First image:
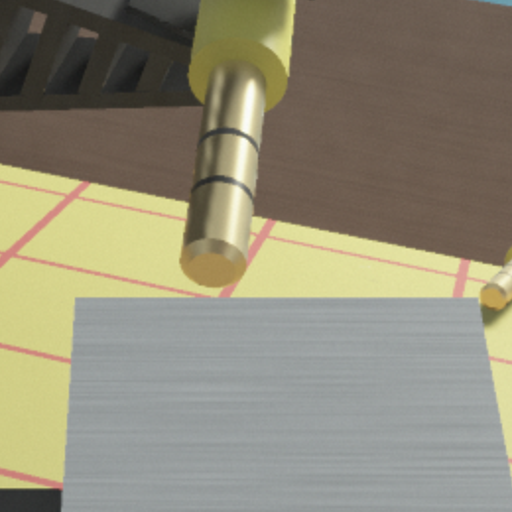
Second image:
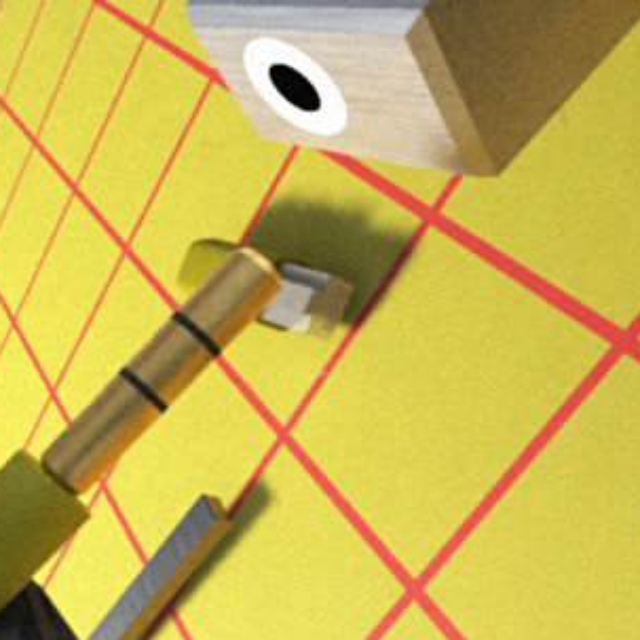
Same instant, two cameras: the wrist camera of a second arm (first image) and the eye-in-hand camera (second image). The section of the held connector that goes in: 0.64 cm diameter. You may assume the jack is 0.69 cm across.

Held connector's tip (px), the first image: x=212, y=270
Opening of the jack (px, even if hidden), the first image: x=309, y=358
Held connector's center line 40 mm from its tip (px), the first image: x=244, y=24
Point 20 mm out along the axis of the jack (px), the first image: x=296, y=195
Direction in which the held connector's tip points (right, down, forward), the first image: [-0.11, 0.61, -0.79]
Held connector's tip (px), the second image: x=263, y=263
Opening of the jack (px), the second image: x=294, y=87
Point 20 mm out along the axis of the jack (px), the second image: x=161, y=240
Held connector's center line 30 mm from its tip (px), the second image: x=56, y=481
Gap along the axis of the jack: 16.0 mm
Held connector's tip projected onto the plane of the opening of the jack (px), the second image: x=374, y=138
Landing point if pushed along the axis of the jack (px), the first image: x=215, y=404

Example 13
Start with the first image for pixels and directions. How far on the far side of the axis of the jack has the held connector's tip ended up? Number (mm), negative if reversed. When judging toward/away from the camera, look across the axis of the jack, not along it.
5.3

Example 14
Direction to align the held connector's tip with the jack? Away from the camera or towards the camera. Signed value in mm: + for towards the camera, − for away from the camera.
5.3

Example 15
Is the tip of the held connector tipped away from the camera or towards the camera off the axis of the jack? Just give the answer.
Towards

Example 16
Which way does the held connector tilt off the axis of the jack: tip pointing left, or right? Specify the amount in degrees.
Left, 6 degrees

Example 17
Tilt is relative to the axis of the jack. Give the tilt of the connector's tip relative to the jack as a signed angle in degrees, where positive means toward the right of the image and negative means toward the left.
-6°

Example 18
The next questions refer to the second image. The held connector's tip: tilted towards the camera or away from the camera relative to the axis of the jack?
Towards

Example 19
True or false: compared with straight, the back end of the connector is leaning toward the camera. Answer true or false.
false
